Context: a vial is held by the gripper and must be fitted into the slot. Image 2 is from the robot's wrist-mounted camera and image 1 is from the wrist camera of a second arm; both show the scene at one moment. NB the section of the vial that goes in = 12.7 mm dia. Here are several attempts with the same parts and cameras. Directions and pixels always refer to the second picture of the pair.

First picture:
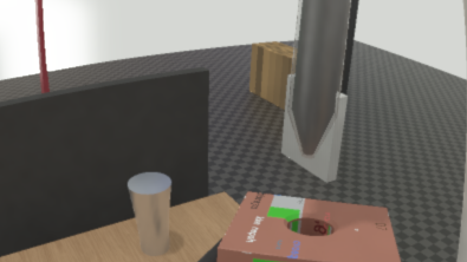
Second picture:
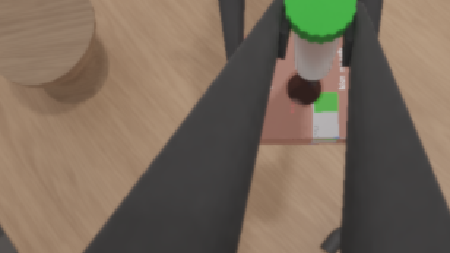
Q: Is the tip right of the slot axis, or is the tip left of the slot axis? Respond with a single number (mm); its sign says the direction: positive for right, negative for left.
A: +3

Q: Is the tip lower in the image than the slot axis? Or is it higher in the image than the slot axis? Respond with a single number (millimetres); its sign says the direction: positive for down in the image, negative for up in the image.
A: -4
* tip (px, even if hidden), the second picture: (312, 68)
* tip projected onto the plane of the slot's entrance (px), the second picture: (311, 78)

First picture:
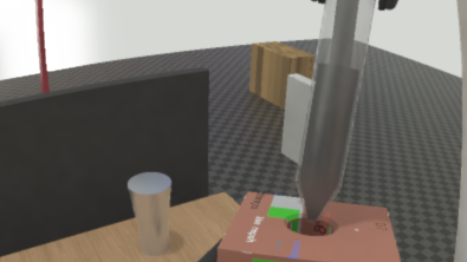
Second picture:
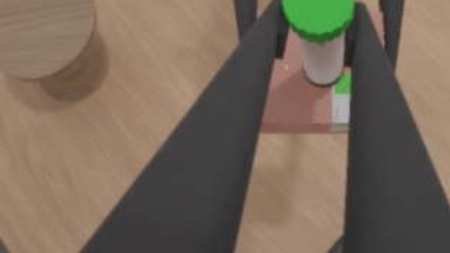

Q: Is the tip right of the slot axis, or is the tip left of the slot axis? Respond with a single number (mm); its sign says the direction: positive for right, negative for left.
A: 0

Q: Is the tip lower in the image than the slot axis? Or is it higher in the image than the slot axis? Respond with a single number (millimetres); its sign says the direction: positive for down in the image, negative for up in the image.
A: +2
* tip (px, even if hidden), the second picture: (323, 72)
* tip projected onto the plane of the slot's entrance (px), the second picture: (323, 72)

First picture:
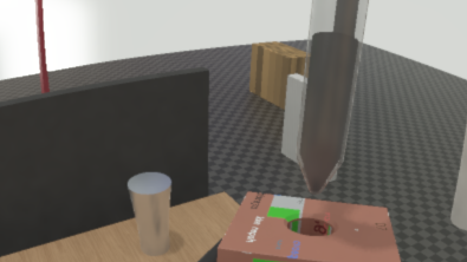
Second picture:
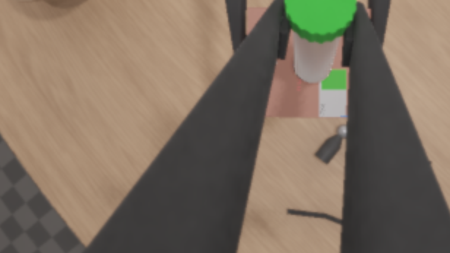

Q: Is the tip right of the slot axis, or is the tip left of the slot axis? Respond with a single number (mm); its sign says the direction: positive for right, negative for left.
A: 0

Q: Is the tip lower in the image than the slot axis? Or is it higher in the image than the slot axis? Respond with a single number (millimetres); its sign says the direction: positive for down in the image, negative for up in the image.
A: +2
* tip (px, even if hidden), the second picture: (312, 71)
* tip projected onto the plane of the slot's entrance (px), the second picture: (311, 69)

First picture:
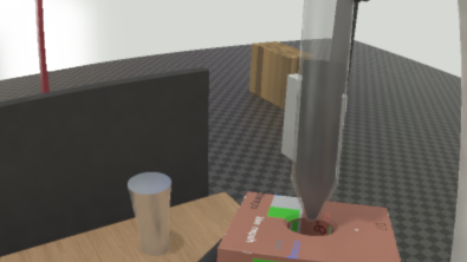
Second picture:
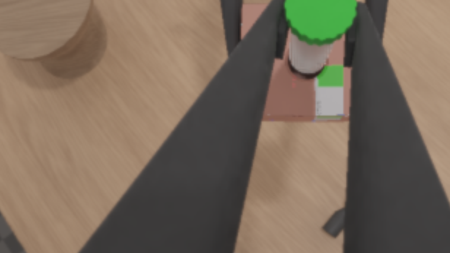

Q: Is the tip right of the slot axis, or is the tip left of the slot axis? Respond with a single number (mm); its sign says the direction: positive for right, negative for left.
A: 0

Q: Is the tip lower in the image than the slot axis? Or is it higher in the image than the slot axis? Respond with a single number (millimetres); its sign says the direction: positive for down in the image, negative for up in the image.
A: 0
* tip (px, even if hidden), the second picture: (306, 60)
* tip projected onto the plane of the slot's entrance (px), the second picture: (306, 60)
